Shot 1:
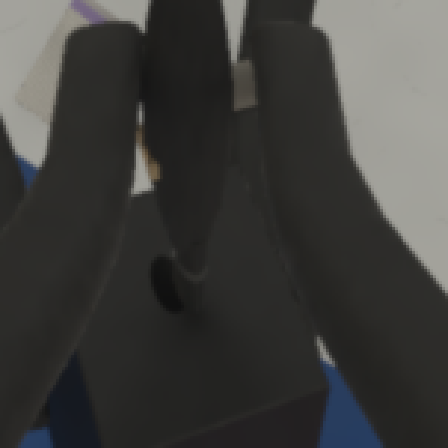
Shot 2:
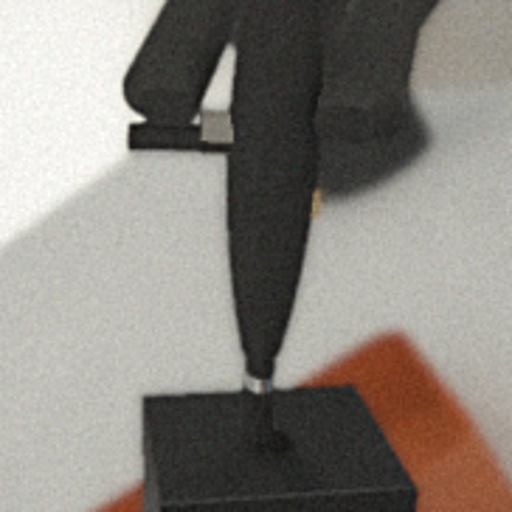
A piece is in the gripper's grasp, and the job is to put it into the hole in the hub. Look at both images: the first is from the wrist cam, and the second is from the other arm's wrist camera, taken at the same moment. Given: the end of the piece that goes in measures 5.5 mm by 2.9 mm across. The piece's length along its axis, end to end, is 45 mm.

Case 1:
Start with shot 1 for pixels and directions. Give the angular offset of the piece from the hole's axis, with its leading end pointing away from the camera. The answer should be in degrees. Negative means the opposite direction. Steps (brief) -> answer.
If it were straight, the piece would be seen about 29° from end-on
It's seen about 31° from end-on
Its rear end leans 31 - 29 = 2° further from the camera, so its leading end points nearer to the camera
Answer: -2
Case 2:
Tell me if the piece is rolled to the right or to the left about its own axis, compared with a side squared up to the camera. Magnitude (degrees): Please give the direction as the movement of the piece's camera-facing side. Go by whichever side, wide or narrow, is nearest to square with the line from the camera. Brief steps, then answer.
Across its leading end, its midline runs from [175, 289] to [204, 281]
Square to the camera, that would run from [175, 285] to [205, 285]
So it's rolled about 16° to the right
Answer: right, 16 degrees
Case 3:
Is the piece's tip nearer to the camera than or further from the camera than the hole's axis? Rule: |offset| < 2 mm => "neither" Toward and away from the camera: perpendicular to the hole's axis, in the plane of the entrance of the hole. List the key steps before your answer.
Shot 1: leading end at [190, 285], hole at [168, 283]
Shot 2: leading end at [255, 431], hole at [277, 443]
Let g be the gap along the axis, d the offset away from shot 1's camera, and s the offset to the right in shot 1
s ≈ 2.1 mm
In shot 1 it looks 0.0 mm out along the axis: 0.49 g + 0.87 d - 0.01 s = 0.0
In shot 2 it looks 1.0 mm out along the axis: 0.91 g - 0.4 d + 0.1 s = 1.0
Solving: g = 0.7 mm, d = -0.4 mm
Answer: neither
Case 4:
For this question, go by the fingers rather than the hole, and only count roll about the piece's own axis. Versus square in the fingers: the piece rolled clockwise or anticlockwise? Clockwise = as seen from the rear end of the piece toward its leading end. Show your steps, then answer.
Across its leading end, its midline runs from [175, 289] to [204, 281]
Square in the fingers, that would run from [175, 285] to [205, 285]
So it's rolled about 17° anticlockwise
Answer: anticlockwise
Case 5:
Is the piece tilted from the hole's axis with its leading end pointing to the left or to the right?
right
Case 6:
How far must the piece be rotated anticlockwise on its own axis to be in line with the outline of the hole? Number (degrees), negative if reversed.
3
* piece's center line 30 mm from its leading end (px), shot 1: [187, 78]
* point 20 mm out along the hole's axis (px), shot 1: [177, 159]
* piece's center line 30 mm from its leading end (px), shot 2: [276, 100]
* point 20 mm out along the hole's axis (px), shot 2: [280, 224]
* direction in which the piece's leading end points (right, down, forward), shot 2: [-0.06, 0.95, 0.30]
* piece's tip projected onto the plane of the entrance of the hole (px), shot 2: [255, 439]
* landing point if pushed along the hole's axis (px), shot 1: [189, 289]
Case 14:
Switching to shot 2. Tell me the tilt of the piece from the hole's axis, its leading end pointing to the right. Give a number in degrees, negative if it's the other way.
-3
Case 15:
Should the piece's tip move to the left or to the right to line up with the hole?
right
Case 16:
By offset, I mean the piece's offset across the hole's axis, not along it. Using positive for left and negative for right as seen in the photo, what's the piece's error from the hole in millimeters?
+2.0 mm
